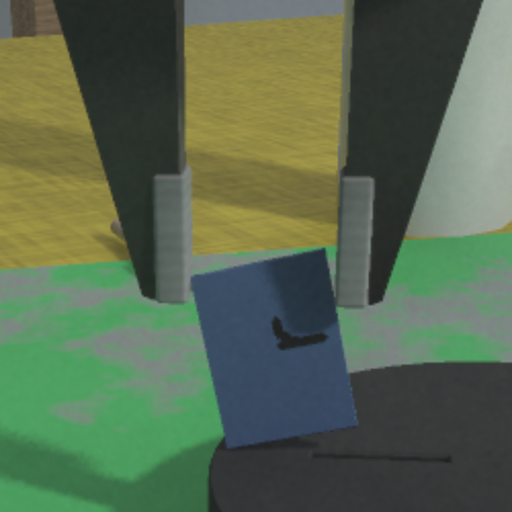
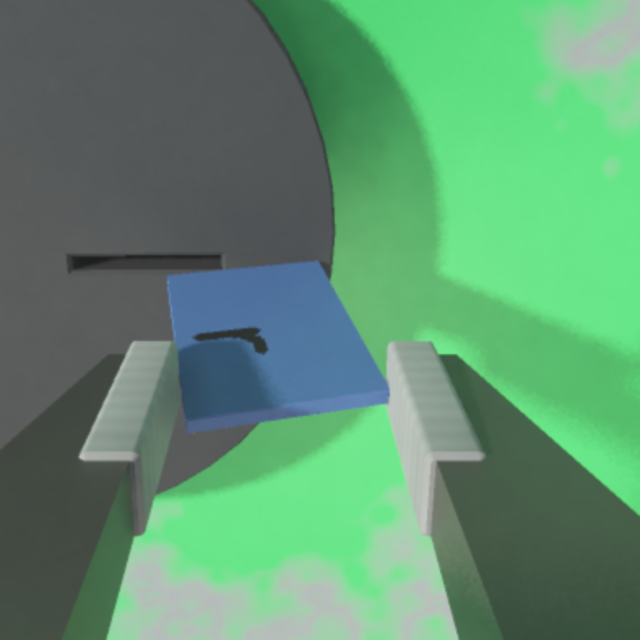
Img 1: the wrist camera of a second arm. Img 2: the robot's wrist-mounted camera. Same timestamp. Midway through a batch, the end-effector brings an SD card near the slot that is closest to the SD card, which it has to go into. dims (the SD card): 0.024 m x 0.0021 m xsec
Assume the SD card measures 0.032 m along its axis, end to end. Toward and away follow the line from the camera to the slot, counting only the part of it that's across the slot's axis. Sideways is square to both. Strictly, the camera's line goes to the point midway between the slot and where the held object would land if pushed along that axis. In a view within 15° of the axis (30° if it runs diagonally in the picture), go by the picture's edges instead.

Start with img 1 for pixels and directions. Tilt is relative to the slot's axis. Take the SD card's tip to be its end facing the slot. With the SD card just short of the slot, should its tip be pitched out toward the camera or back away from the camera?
Back away from the camera
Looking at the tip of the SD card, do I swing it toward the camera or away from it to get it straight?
Away
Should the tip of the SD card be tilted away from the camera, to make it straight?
Yes
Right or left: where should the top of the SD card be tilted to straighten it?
right
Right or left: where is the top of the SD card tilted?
left
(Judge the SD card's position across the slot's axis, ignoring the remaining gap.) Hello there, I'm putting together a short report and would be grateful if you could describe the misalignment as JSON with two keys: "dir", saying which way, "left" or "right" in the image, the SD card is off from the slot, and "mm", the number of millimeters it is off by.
{"dir": "left", "mm": 16.0}
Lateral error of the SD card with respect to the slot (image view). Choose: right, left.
Left
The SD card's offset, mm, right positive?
-16.0 mm
